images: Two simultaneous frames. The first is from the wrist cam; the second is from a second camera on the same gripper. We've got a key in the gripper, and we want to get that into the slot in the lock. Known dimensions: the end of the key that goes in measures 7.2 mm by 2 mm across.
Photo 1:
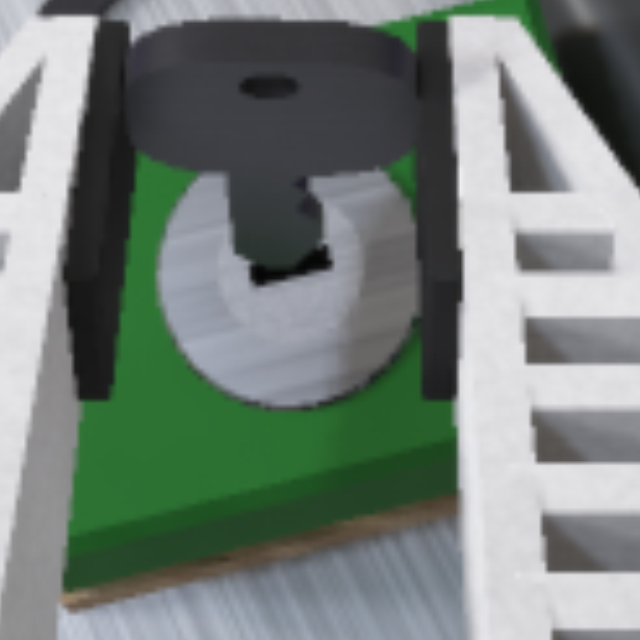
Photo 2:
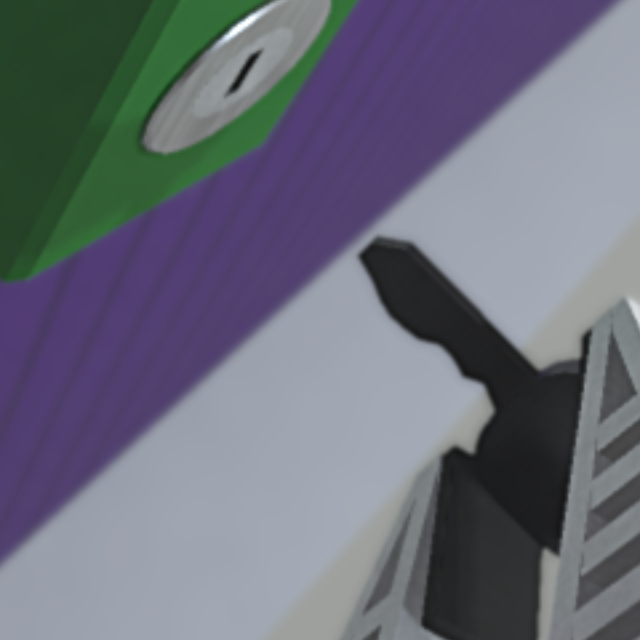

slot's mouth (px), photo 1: (290, 266)
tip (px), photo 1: (280, 255)
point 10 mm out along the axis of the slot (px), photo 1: (281, 242)
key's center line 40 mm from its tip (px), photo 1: (269, 45)
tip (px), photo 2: (366, 244)
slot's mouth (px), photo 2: (243, 73)
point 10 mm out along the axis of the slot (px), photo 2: (308, 142)
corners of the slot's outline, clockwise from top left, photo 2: (249, 54), (264, 47), (237, 90), (222, 98)
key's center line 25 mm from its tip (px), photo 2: (540, 421)
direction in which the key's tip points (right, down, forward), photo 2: [-0.70, -0.72, -0.05]
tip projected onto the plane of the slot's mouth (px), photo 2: (217, 86)
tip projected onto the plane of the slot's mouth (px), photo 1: (300, 306)
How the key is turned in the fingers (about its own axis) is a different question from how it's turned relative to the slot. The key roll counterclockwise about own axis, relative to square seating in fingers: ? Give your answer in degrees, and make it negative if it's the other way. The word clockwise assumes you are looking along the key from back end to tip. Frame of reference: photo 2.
0
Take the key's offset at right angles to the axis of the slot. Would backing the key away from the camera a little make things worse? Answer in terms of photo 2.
No
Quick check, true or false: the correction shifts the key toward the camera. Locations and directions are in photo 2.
False
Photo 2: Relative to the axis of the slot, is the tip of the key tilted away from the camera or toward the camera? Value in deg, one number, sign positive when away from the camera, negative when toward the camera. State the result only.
-8
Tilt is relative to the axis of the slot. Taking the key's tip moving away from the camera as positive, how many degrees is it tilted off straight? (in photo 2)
-8°
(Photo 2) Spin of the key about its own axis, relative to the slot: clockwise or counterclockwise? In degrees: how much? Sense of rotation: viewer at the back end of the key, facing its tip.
clockwise, 13°
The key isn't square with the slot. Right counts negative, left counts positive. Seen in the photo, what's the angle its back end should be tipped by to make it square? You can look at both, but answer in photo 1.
3°
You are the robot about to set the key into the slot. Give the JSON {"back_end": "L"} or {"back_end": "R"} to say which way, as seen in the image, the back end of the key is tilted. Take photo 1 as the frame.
{"back_end": "R"}
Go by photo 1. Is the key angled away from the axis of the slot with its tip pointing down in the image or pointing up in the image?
down
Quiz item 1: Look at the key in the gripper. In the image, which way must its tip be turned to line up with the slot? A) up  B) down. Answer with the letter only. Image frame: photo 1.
A
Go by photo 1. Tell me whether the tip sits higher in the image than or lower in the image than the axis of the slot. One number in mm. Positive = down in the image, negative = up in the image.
3.5
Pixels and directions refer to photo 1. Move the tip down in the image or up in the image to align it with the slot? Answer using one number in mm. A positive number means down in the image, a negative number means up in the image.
-3.5
